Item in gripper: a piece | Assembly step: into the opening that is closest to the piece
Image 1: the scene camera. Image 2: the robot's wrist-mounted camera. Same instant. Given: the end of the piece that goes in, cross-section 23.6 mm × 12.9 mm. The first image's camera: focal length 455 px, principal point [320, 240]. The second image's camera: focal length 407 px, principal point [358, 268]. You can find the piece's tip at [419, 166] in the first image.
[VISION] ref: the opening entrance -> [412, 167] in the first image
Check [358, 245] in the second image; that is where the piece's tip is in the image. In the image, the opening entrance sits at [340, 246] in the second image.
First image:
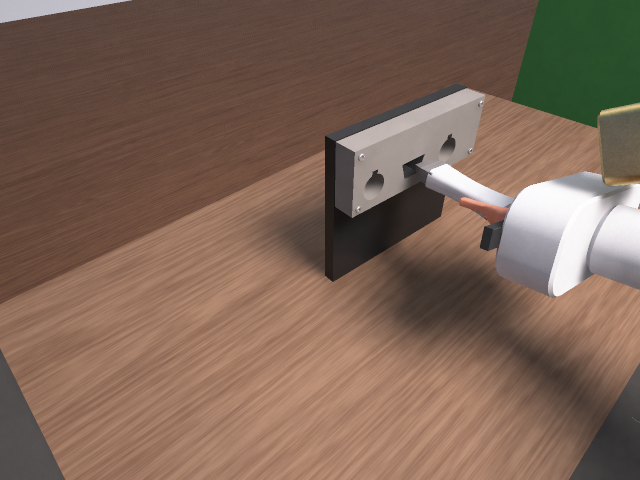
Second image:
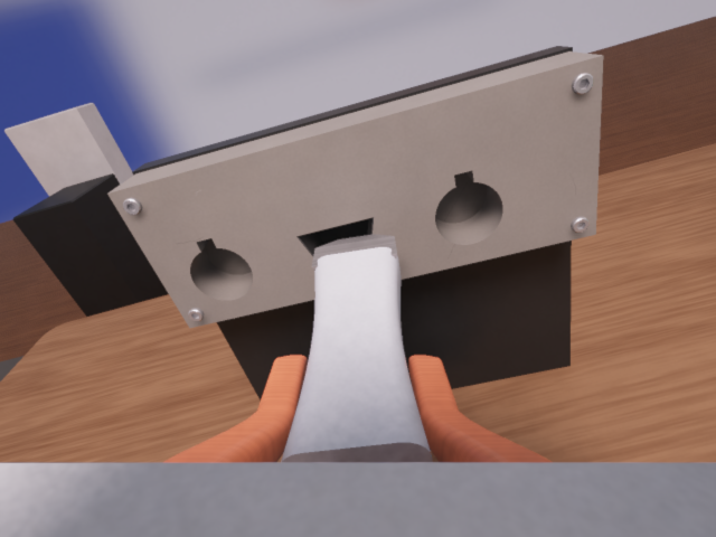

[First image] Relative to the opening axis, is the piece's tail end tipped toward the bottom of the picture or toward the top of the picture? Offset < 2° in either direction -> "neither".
neither

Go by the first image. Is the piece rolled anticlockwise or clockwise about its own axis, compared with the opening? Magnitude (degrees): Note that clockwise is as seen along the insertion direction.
Clockwise, 4.9°

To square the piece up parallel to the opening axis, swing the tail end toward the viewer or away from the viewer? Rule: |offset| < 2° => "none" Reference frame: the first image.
none

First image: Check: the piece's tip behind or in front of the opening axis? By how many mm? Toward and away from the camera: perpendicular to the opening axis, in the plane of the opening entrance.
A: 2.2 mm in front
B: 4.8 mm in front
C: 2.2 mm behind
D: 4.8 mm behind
D

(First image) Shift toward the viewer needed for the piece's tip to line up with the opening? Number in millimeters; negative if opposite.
4.8

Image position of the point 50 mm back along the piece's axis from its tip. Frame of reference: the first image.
[472, 195]

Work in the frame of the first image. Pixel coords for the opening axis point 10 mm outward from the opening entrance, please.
[422, 172]

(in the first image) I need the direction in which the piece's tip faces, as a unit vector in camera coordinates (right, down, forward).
[-0.62, -0.50, 0.60]

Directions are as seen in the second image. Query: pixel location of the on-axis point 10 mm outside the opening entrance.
[340, 261]

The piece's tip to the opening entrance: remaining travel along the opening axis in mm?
2.1 mm

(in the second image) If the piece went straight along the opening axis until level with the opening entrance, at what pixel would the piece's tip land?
[358, 242]

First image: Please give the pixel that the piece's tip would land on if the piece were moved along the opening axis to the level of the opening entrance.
[417, 165]
